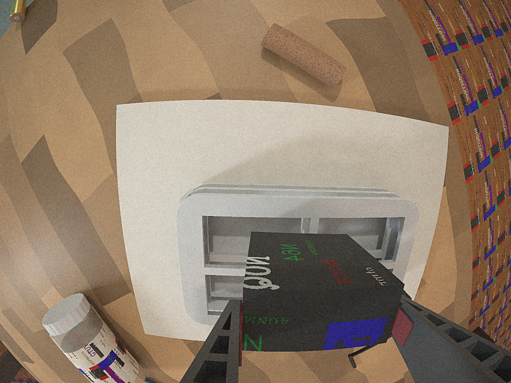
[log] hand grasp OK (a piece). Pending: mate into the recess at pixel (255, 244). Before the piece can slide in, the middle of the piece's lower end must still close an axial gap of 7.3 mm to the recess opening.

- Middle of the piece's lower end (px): (298, 255)
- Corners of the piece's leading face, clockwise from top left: (251, 231), (346, 234), (340, 275), (249, 274)
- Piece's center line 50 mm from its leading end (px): (318, 305)
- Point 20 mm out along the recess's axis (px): (257, 261)
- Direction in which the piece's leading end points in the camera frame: [0.02, -0.11, 0.99]
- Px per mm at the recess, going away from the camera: 1.7
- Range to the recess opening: 13.5 cm
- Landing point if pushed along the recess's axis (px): (295, 249)
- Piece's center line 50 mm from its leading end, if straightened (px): (324, 316)
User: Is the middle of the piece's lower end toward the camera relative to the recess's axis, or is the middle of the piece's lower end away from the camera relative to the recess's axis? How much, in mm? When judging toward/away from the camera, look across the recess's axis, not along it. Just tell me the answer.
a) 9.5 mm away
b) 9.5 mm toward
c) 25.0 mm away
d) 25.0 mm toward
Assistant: a
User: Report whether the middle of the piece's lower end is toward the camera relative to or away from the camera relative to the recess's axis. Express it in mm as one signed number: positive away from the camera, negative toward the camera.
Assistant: 9.5
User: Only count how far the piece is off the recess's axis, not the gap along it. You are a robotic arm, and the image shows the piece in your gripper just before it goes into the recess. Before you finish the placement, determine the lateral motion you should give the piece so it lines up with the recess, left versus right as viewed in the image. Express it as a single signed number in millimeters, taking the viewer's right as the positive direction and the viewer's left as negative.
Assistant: -20.6 mm
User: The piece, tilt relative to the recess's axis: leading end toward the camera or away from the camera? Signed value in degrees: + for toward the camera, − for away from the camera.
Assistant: -7
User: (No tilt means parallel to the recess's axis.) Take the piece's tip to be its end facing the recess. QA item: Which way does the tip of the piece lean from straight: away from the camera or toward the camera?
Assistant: The tip leans 7° away from the camera.
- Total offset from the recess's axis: 22.6 mm
